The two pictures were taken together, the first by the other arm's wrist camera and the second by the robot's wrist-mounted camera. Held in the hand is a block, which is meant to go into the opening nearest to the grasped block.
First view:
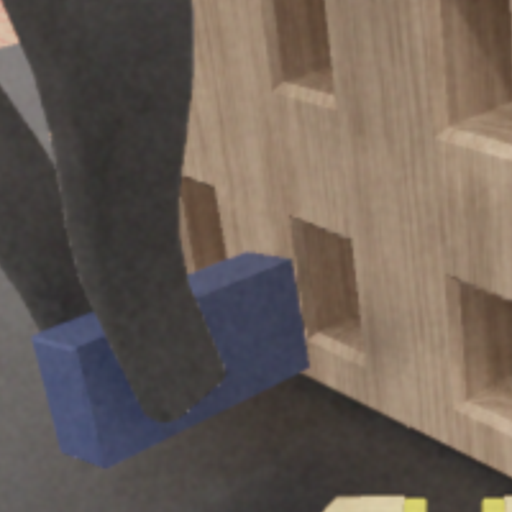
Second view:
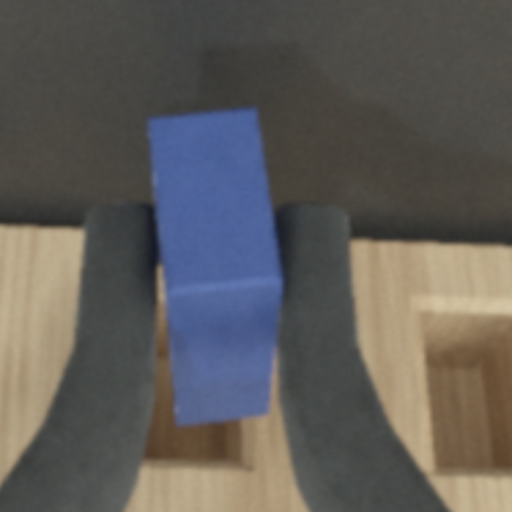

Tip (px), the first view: (281, 308)
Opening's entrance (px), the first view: (328, 291)
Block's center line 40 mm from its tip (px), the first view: (77, 398)
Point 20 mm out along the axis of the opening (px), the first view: (232, 336)
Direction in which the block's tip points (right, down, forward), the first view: [0.63, -0.38, 0.68]
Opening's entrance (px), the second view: (190, 374)
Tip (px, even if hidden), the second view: (213, 344)
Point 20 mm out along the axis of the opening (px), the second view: (204, 305)
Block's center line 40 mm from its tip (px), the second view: (213, 204)
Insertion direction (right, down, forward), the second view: [-0.09, 0.60, 0.79]
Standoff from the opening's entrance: 8.5 mm
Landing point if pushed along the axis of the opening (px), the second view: (207, 372)
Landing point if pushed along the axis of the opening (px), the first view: (320, 290)
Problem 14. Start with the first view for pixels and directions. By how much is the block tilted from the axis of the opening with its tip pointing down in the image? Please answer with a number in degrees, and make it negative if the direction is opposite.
1
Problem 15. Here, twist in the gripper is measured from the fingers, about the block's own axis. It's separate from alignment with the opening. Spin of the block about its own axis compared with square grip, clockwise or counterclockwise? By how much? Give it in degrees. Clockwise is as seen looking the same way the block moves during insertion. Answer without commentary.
Counterclockwise, 7°
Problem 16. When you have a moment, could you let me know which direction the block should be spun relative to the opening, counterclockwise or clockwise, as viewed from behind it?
Clockwise
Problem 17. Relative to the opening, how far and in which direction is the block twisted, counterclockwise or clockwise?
It's twisted 7° counterclockwise.
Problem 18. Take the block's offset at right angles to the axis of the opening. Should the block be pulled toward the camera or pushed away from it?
pulled
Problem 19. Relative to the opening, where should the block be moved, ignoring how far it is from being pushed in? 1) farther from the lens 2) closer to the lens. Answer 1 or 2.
2
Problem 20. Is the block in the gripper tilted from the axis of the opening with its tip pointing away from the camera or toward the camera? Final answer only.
Away
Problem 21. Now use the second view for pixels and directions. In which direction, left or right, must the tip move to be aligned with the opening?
Left
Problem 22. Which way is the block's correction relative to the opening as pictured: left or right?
Left
